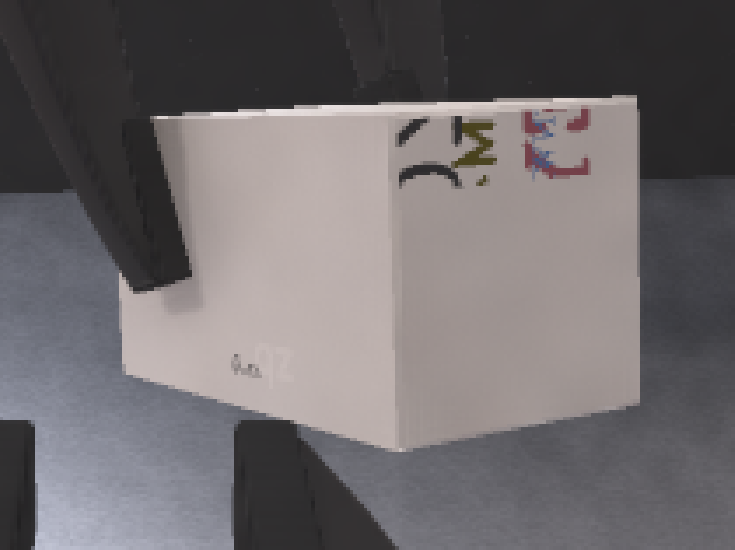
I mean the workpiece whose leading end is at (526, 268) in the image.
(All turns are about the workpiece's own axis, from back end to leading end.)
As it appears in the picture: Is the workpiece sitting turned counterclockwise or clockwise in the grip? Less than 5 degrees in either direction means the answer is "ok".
clockwise
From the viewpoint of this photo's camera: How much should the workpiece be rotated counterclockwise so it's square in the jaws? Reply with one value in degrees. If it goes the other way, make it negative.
6
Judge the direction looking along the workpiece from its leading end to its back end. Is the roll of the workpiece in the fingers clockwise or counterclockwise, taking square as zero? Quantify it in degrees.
clockwise, 6 degrees
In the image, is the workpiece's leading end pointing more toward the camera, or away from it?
toward
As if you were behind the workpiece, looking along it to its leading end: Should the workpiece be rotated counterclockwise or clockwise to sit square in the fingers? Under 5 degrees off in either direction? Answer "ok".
clockwise
